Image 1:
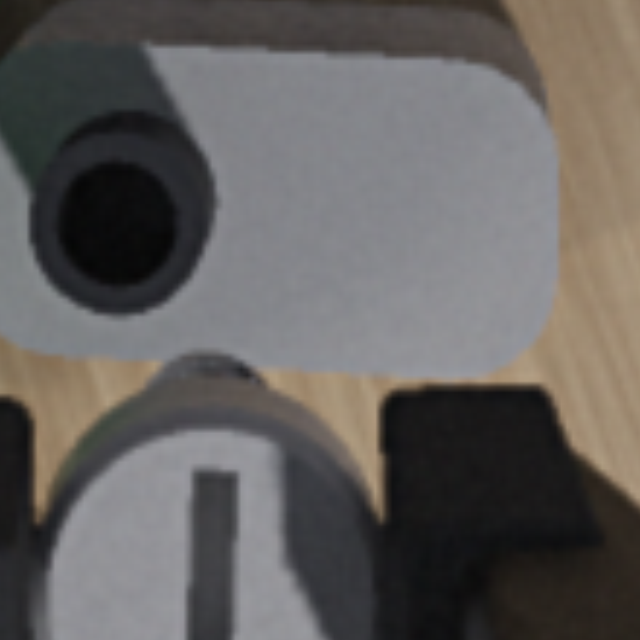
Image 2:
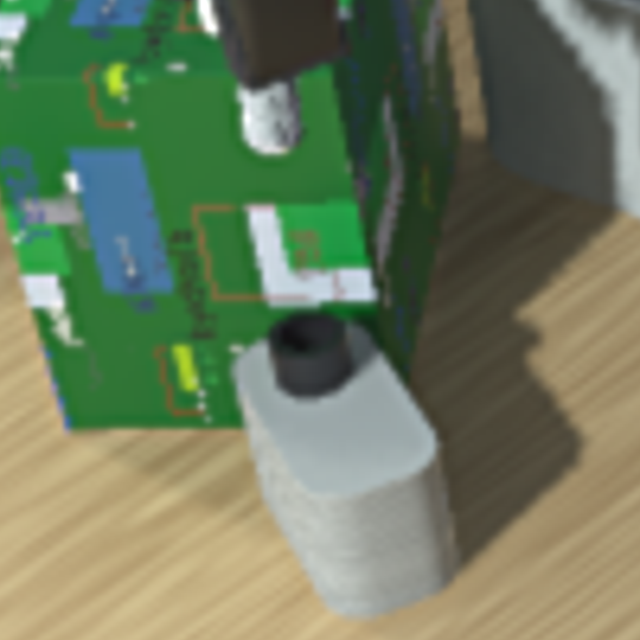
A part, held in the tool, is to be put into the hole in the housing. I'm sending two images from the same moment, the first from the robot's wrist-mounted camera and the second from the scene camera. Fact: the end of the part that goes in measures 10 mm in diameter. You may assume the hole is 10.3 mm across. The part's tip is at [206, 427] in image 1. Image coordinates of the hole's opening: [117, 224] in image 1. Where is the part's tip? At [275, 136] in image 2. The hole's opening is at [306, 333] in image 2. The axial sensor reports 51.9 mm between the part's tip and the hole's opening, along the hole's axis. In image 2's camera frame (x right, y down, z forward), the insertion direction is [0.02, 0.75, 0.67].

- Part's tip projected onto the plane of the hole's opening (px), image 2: [324, 370]
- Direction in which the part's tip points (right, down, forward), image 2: [-0.06, 0.70, 0.71]
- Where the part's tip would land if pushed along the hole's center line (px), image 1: [261, 242]
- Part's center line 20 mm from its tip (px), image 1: [209, 518]

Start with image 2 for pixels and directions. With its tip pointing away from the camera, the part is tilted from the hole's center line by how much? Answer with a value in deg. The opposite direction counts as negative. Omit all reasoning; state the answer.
5

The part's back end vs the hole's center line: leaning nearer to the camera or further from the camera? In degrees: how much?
5 deg nearer
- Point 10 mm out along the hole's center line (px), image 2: [297, 291]
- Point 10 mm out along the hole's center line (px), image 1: [102, 252]
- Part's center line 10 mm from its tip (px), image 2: [269, 90]

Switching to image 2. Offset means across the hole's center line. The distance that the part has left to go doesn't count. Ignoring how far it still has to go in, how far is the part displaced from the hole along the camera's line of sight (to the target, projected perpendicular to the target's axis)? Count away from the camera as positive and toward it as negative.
-11.9 mm

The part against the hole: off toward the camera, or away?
toward the camera

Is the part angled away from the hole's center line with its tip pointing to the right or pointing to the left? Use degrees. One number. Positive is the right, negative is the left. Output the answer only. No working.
-3
